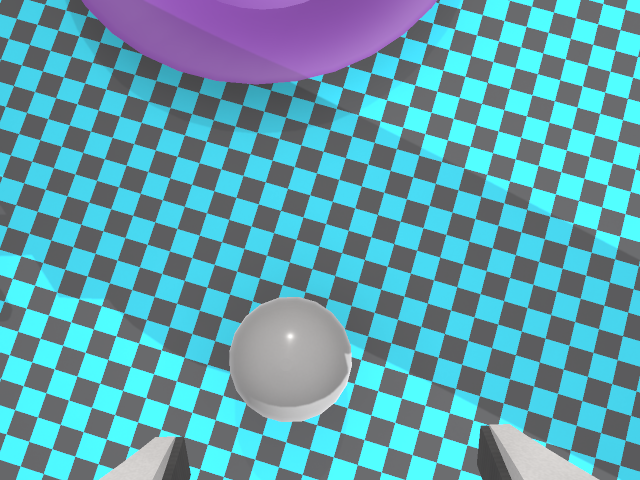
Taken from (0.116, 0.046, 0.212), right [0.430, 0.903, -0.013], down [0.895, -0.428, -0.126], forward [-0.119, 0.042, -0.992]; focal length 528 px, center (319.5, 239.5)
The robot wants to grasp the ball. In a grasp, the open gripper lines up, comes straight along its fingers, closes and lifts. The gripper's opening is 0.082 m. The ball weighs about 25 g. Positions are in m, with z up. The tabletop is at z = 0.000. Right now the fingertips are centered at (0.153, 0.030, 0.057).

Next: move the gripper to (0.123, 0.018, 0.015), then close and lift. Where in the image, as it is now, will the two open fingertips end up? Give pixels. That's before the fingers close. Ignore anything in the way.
(152, 362) and (376, 354)

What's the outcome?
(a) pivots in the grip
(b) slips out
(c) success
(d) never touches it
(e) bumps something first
c
